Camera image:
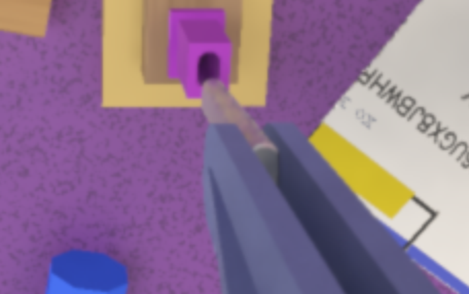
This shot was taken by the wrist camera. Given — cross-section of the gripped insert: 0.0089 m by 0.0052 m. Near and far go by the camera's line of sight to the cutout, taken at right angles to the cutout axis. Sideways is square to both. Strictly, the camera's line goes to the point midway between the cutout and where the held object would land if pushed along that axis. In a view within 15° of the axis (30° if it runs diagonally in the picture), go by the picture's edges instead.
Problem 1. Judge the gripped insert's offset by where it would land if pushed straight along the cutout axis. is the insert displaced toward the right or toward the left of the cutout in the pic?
toward the left
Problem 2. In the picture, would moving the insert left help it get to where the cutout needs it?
No
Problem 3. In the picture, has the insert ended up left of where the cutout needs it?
Yes
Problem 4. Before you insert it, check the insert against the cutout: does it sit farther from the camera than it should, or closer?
Farther
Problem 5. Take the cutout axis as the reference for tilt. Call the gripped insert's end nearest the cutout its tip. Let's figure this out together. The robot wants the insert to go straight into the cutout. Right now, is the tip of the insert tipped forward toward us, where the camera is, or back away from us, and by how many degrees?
Back away from us, 11 degrees.
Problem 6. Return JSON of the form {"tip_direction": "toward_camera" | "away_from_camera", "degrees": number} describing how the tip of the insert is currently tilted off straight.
{"tip_direction": "away_from_camera", "degrees": 11}
